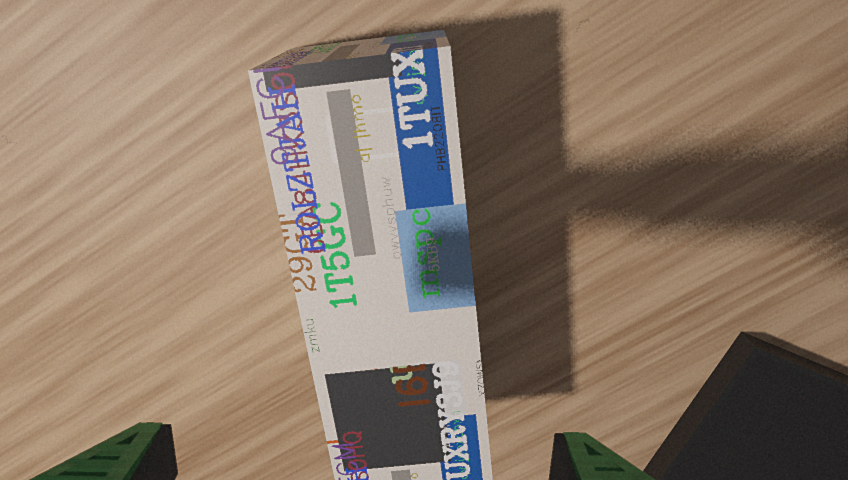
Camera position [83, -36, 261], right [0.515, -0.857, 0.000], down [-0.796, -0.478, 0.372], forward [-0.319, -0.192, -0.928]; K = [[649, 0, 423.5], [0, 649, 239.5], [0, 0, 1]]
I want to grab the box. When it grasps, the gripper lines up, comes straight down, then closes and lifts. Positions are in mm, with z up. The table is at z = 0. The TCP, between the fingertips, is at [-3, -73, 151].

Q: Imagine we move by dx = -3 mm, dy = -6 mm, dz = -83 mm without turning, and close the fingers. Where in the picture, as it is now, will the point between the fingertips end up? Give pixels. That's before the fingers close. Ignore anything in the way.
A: [396, 298]

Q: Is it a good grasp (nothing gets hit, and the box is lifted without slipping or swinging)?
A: No

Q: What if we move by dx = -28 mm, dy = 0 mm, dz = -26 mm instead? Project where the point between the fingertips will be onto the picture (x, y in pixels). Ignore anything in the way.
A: [320, 458]
